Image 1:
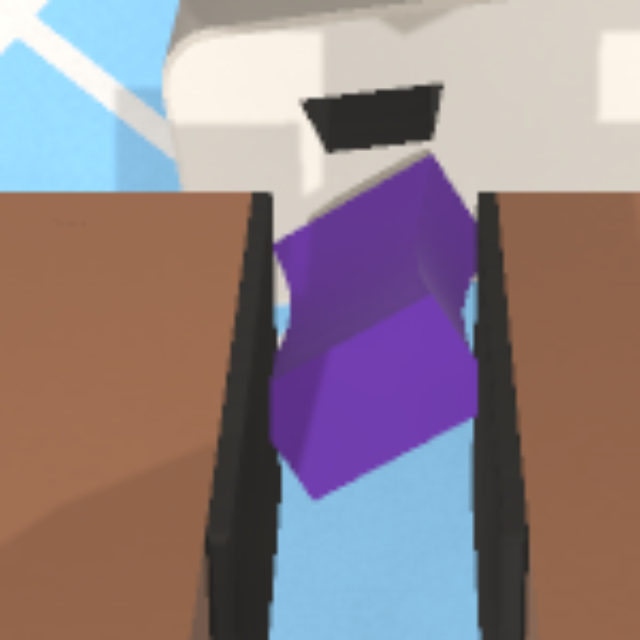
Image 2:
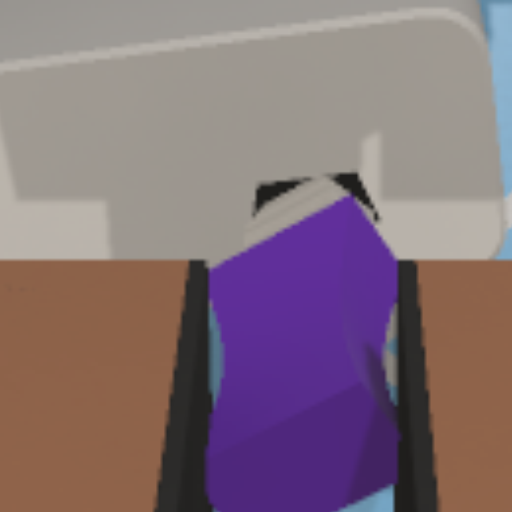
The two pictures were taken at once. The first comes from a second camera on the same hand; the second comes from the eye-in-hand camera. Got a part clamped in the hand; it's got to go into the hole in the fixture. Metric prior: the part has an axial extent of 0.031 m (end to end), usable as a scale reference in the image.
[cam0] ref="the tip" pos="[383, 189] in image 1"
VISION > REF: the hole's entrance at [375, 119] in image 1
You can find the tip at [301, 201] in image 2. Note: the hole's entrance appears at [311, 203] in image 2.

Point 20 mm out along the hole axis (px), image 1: [372, 255]
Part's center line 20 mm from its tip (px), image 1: [376, 311]
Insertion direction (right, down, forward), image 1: [0.02, -0.45, 0.89]
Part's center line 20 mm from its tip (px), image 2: [303, 358]
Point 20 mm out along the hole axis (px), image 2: [309, 330]
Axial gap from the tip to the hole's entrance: 5.5 mm
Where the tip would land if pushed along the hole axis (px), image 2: [302, 170]
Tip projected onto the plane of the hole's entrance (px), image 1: [384, 154]
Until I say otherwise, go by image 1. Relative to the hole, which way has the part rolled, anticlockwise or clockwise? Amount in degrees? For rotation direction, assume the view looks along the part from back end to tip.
24 degrees anticlockwise
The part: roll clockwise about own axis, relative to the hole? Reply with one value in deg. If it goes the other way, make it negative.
-24
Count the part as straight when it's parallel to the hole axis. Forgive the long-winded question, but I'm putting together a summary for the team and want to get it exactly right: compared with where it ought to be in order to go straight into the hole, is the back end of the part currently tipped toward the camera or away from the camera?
Toward
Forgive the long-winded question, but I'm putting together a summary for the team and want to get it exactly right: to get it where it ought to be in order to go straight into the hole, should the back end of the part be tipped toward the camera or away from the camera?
Away
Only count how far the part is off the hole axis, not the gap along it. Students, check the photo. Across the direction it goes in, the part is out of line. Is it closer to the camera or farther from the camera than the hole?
Farther
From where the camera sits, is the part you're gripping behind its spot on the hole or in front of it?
Behind
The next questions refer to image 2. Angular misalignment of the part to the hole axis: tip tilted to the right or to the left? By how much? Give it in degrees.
1 degree left
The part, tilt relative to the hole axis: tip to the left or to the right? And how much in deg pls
1 degree left
